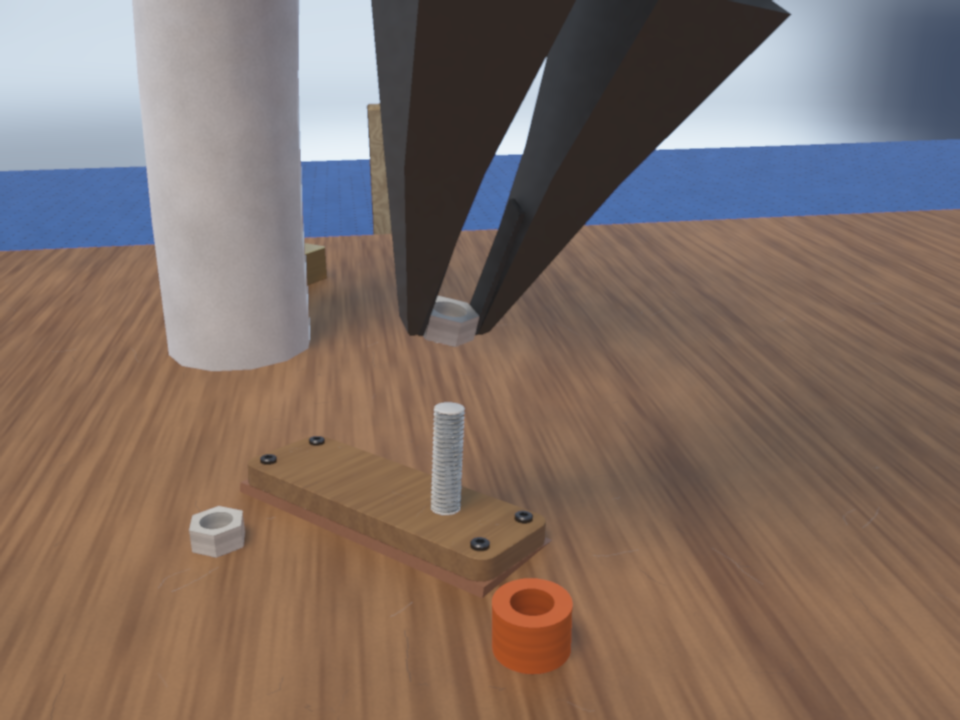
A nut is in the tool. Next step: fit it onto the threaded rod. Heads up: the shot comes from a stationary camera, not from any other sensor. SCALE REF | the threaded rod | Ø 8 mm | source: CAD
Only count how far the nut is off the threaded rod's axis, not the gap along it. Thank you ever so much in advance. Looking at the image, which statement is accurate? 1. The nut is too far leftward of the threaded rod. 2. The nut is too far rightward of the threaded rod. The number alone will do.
1
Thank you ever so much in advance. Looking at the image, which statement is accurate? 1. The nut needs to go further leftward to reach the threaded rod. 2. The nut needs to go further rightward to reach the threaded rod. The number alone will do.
2
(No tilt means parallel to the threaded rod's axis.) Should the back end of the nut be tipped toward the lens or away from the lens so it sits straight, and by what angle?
Away from the lens, 9°
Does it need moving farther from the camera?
Yes.
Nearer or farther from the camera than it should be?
nearer
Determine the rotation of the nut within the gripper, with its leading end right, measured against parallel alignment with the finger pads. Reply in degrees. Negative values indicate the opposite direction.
0
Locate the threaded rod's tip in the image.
(449, 407)
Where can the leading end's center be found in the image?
(444, 333)
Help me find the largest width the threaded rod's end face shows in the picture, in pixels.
30 px
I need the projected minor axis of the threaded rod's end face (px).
10 px
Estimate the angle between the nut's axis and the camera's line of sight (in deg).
65°
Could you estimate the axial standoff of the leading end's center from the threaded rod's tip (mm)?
19.9 mm
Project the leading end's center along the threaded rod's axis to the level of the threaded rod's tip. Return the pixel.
(441, 409)
